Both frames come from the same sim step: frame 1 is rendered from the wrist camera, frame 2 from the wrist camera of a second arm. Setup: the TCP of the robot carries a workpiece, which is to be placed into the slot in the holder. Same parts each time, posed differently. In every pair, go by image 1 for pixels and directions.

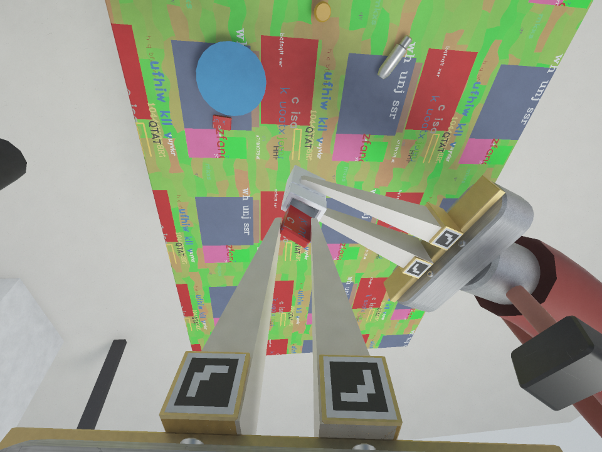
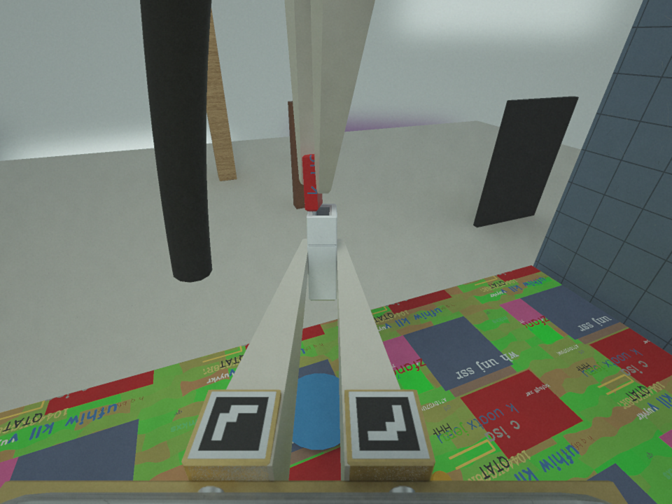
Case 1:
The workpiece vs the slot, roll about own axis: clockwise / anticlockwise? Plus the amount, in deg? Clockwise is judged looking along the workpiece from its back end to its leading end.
clockwise, 6°
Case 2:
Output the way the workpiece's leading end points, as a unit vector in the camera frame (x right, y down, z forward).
[0.14, -0.54, 0.83]

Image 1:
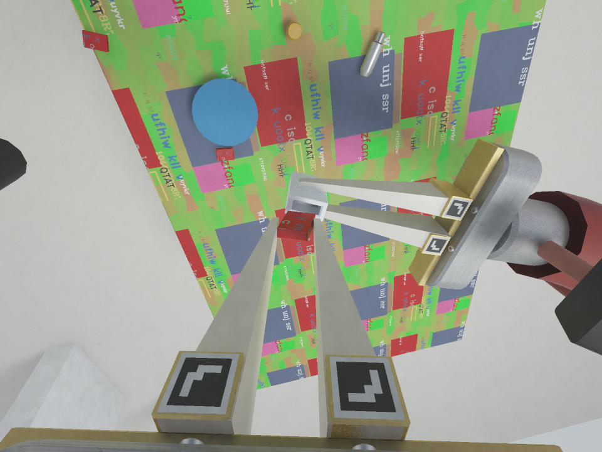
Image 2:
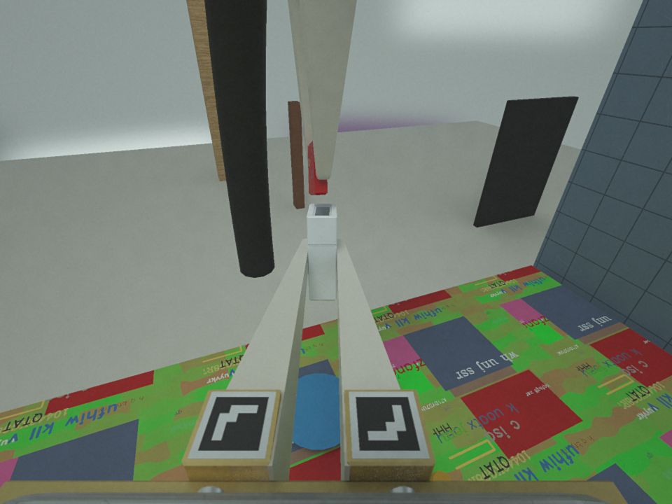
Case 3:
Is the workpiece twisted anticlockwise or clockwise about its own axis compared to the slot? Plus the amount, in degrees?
anticlockwise, 13°
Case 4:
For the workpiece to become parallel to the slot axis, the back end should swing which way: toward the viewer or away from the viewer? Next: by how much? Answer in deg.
away, 2°
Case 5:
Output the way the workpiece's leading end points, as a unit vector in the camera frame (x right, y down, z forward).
[0.23, -0.45, 0.86]

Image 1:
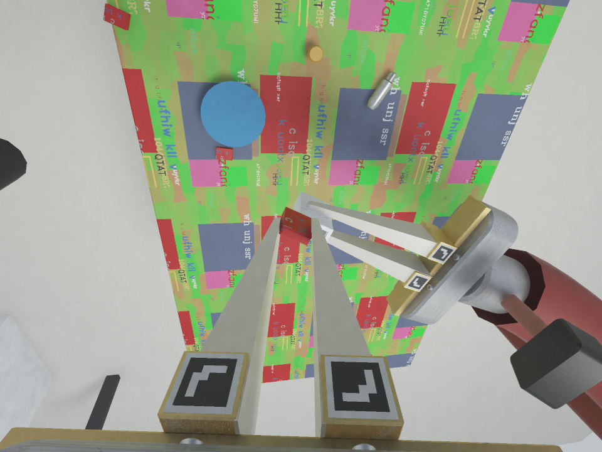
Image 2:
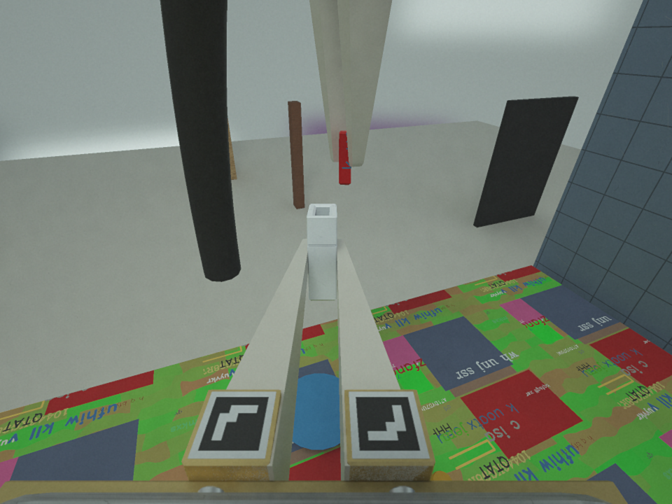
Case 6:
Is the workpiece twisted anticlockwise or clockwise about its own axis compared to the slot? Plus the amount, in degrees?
clockwise, 1°
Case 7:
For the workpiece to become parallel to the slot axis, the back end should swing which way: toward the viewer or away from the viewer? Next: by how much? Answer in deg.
0°
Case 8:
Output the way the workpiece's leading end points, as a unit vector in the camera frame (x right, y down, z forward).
[0.03, -0.48, 0.88]

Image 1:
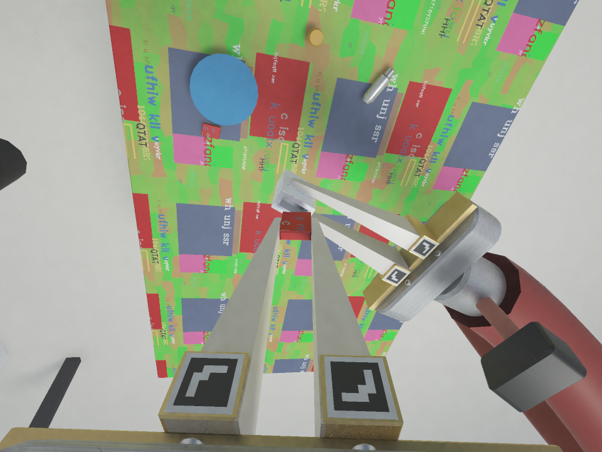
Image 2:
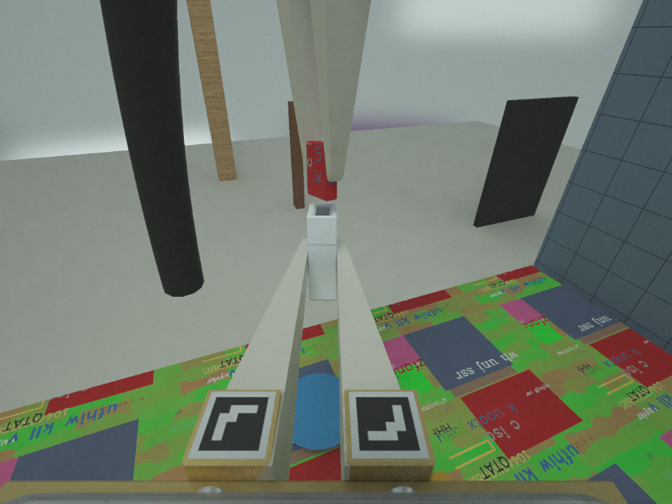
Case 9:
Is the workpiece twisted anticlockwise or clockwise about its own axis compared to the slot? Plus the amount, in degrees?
anticlockwise, 31°
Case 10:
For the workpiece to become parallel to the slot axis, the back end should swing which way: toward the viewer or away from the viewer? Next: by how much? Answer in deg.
0°
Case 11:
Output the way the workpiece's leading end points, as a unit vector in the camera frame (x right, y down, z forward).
[0.04, -0.47, 0.88]

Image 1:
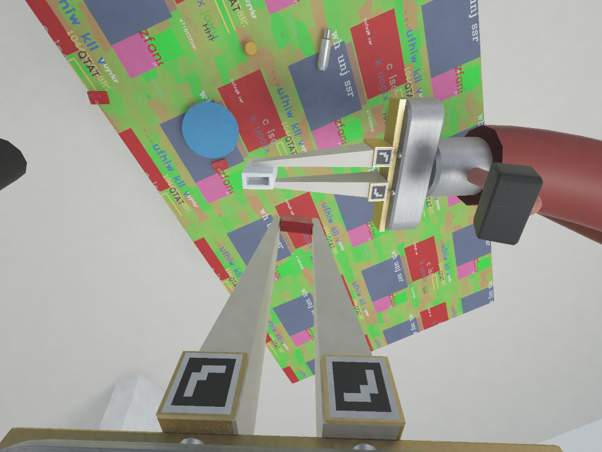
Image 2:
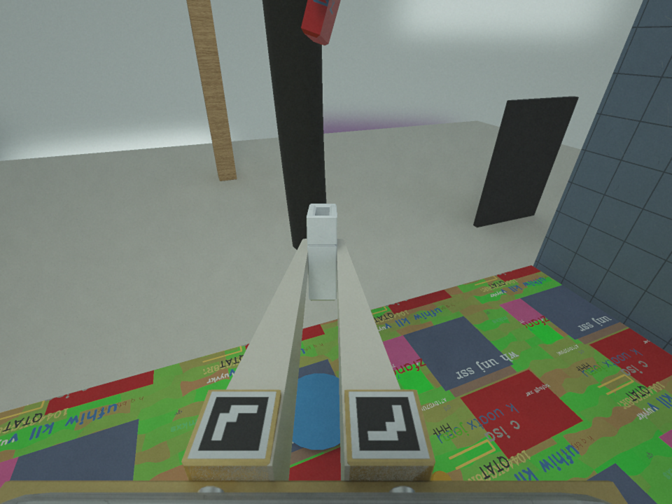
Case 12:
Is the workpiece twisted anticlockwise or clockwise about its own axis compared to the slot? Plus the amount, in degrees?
clockwise, 8°
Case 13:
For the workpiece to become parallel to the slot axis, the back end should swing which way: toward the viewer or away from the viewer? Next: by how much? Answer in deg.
away, 19°
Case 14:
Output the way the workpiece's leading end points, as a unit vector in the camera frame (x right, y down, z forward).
[-0.06, -0.18, 0.98]
